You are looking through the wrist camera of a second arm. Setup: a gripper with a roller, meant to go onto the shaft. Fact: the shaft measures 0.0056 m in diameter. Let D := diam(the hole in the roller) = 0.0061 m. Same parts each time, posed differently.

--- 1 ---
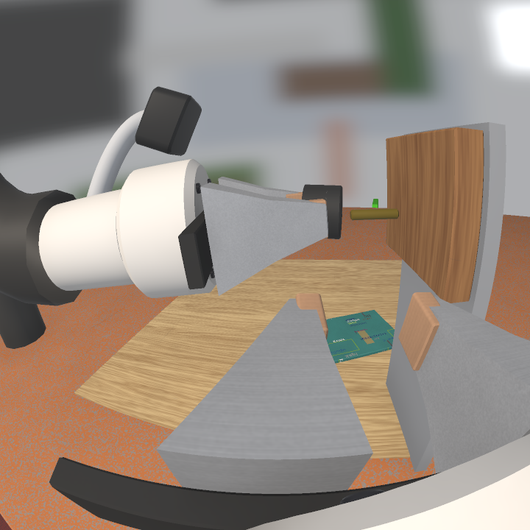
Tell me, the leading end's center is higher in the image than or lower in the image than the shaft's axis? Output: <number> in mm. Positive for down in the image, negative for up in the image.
-2
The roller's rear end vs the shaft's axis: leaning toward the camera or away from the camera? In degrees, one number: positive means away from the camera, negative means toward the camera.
11
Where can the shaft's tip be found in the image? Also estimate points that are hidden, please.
[350, 215]
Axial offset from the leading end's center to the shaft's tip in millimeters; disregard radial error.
5 mm

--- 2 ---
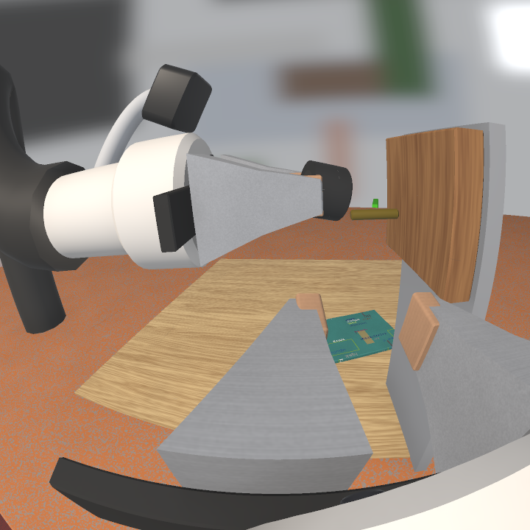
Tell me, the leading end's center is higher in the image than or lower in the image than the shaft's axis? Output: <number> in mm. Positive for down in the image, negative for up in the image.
-11
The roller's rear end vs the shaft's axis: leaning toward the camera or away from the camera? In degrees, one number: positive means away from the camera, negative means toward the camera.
-16
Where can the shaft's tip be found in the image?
[350, 215]
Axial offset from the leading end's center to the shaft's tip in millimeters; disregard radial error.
5 mm

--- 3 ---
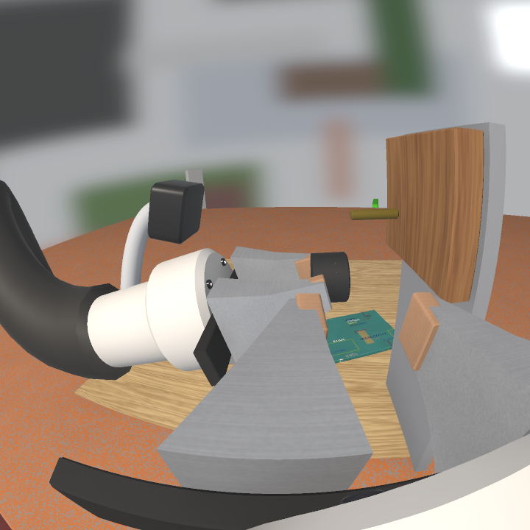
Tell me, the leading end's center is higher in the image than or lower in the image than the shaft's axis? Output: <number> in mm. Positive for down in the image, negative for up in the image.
33
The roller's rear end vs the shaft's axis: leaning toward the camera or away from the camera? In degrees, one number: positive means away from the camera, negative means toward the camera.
0
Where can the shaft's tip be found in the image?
[350, 215]
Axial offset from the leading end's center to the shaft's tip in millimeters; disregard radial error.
2 mm

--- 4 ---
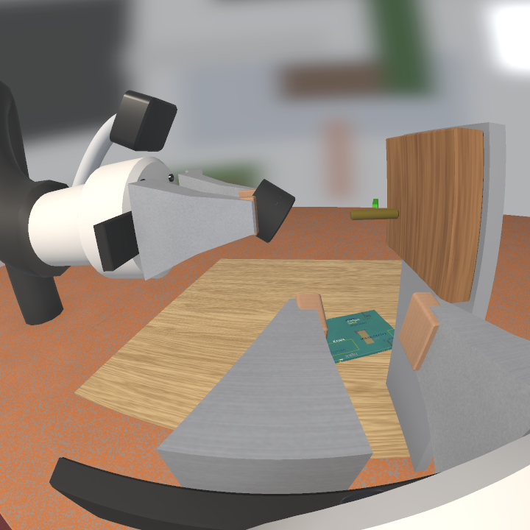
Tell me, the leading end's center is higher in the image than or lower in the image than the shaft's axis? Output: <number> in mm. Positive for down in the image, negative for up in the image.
1
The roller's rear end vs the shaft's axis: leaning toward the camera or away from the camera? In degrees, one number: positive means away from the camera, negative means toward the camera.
-7
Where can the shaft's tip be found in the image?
[350, 215]
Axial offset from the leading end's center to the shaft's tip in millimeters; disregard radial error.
36 mm

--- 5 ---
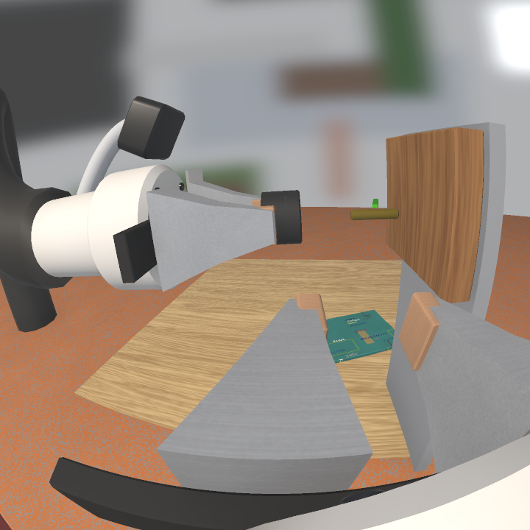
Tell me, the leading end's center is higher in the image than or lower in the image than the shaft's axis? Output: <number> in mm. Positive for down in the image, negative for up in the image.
0
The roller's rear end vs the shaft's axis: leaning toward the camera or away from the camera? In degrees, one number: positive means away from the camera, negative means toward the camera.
0
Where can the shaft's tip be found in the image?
[350, 215]
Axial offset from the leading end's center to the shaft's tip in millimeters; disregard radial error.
26 mm

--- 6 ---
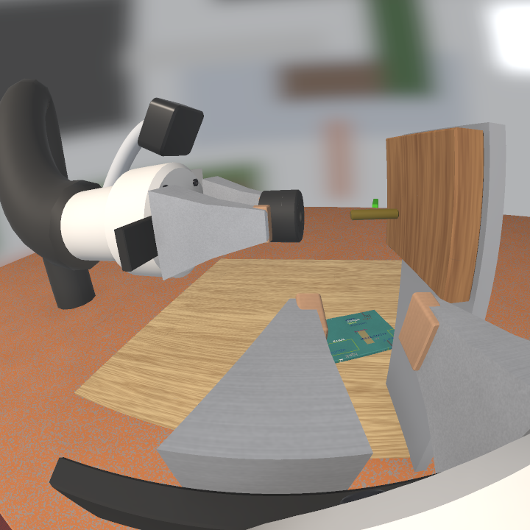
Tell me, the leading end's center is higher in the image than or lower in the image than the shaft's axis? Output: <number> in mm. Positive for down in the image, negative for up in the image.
-1
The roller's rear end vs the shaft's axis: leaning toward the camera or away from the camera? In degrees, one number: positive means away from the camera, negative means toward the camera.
10
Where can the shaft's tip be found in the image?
[350, 215]
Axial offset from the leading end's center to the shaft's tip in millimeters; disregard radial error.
26 mm

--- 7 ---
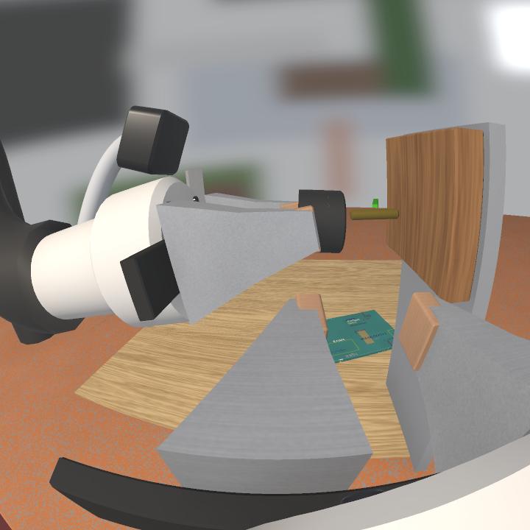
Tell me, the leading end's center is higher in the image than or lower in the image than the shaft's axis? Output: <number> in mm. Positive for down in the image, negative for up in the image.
3
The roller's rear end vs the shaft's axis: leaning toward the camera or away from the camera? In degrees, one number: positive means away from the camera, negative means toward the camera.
-1
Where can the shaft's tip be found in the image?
[350, 215]
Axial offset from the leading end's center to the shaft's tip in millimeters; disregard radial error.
9 mm

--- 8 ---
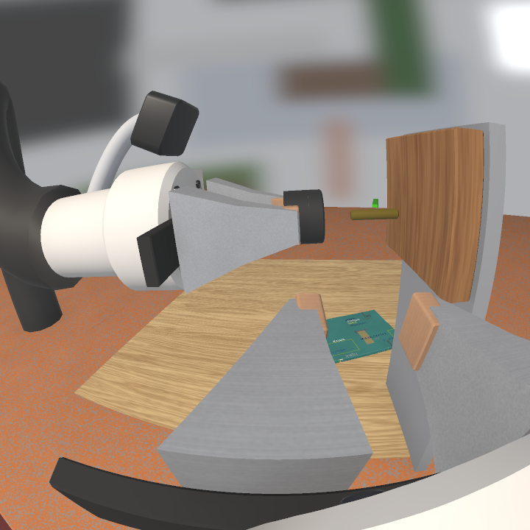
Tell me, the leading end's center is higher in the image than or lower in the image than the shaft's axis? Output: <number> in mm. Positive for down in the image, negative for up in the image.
0
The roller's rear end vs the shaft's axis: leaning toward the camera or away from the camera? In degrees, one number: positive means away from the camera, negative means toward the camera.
0
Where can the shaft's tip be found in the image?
[350, 215]
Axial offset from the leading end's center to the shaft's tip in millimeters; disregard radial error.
15 mm
